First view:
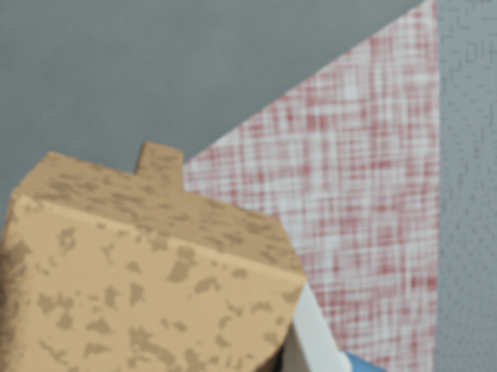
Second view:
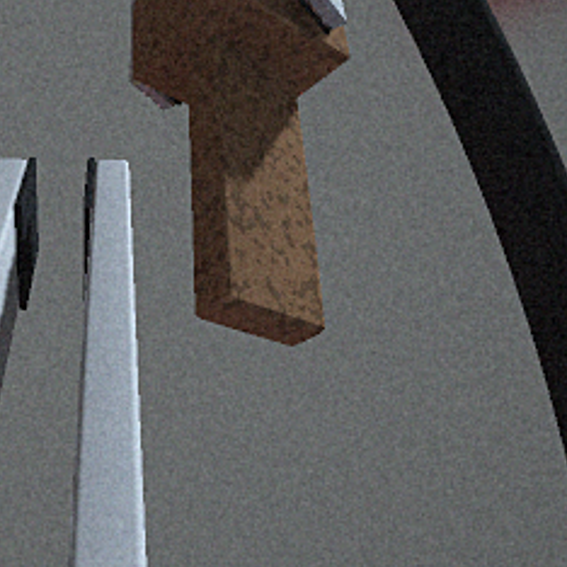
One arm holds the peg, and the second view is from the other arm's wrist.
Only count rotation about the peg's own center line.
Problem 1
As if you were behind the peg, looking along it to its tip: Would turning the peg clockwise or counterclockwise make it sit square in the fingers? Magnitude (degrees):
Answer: counterclockwise, 16°
